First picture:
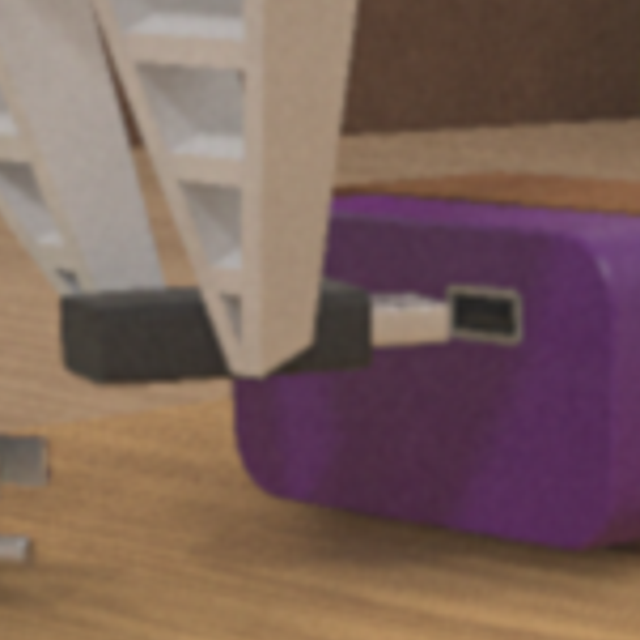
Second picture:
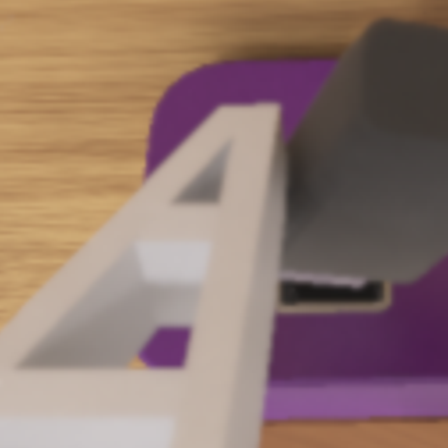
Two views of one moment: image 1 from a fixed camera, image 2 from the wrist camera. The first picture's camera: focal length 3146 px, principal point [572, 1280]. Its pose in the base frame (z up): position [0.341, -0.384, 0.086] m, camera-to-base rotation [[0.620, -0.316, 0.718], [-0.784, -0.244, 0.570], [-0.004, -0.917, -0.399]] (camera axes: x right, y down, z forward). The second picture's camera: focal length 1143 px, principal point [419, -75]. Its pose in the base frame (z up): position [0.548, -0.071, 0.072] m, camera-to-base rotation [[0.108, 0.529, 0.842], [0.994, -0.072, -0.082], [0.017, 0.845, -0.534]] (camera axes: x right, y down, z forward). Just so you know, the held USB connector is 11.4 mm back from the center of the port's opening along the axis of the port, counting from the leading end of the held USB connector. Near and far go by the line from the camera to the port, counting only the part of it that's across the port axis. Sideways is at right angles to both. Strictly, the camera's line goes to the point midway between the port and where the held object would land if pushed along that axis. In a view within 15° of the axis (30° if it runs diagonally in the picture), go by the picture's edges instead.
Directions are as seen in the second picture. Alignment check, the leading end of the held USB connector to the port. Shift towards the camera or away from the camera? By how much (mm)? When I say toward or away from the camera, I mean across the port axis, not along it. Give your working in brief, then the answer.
The second picture: tip at [310, 261], port at [331, 282]
The first picture: tip at [430, 317], port at [483, 314]
Let g be the gap along the axis, d the offset away from the second picture's camera, and s the offset to the right in the second picture
s ≈ -1.5 mm
In the second picture it looks 2.9 mm out along the axis: 0.27 g + 0.96 d + 0.02 s = 2.9
In the first picture it looks 7.1 mm out along the axis: 0.71 g - 0.13 d + 0.69 s = 7.1
Solving: g = 11.4 mm, d = -0.2 mm
So: away, 0.2 mm

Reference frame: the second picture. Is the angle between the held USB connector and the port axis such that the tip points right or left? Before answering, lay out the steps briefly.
Tip at [310, 261]
30 mm back along its center line: [392, 170]
If it were straight, that would be at [277, 166]
The difference has a component of 108.0 px right
At about 11.18 px/mm, that's 108.0 / 11.18 = 9.7 mm
Its tail end leans asin(9.7 / 30) = 19° that way, so its tip points left
So: left

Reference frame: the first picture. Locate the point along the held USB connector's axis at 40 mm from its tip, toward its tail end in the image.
[149, 335]

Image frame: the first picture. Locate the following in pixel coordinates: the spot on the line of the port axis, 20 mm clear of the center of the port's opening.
[377, 327]

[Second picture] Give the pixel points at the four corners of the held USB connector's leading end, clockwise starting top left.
[259, 236], [362, 247], [361, 286], [256, 277]

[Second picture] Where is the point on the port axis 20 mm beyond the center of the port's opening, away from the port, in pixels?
[315, 231]

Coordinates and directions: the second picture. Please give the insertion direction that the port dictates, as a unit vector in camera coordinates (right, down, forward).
[0.02, 0.53, 0.85]

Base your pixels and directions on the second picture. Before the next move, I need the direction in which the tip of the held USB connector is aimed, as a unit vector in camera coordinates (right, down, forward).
[-0.32, 0.51, 0.80]

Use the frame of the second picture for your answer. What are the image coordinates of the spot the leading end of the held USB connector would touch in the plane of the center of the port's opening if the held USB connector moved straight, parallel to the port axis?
[320, 288]

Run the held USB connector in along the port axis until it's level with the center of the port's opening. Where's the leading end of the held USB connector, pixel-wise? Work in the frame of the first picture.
[490, 309]
